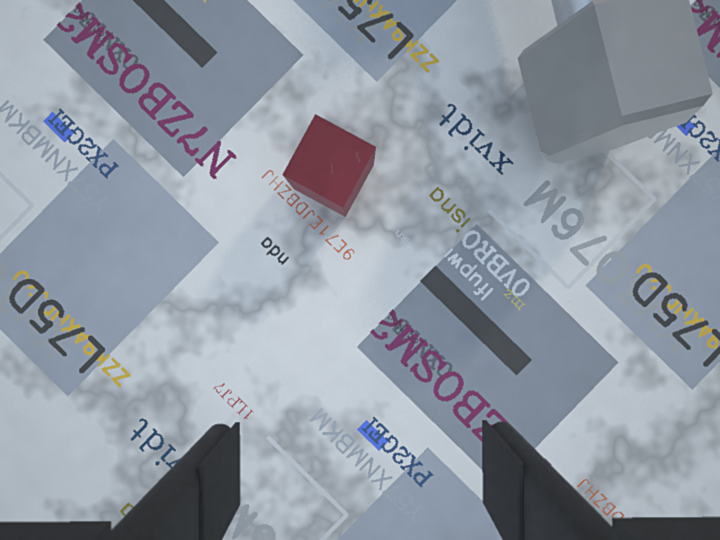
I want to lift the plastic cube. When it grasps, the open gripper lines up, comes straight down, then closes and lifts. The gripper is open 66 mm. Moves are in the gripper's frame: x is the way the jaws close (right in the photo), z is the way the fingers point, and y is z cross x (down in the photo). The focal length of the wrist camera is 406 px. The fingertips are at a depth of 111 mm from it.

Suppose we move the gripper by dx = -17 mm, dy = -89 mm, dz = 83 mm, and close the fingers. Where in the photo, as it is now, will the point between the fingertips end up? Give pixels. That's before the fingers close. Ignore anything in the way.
(323, 196)

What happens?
It's held firmly, and lifts cleanly.
